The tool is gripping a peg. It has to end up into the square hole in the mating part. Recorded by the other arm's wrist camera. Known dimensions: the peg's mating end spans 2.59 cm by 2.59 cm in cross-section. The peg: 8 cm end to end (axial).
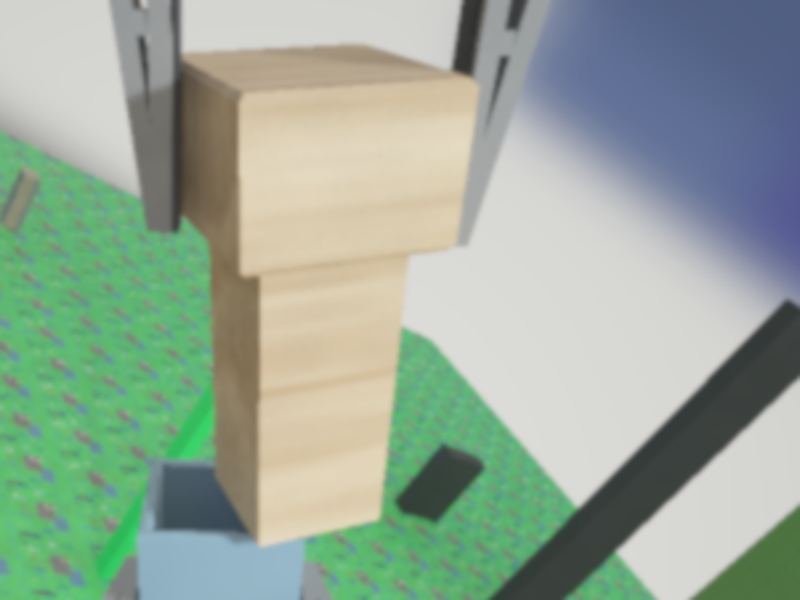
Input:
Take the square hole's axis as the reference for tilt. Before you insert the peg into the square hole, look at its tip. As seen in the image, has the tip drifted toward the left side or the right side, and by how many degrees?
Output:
The right side, 2.3 degrees
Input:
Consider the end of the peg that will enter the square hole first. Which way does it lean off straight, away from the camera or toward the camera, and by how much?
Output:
Away from the camera, 4.9°
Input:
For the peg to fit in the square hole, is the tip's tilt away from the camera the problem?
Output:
Yes
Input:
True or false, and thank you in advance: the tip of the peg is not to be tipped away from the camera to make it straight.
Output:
True
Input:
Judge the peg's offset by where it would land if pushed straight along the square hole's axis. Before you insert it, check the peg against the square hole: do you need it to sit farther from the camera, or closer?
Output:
Farther
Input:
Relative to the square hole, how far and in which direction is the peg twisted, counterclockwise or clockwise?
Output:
It's twisted 19.9° counterclockwise.
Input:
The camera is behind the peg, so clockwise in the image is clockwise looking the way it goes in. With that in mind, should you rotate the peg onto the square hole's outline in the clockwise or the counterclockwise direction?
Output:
Rotate it in the clockwise direction.
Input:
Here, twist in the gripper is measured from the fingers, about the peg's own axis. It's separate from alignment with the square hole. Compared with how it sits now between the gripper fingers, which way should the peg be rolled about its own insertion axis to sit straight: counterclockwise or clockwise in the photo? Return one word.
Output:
clockwise
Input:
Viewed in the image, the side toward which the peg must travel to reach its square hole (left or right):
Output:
Left
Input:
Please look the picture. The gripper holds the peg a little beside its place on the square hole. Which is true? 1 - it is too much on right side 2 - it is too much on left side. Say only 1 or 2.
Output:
1
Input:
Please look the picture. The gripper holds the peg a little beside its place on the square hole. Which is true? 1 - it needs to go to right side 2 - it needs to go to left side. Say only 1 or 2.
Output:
2
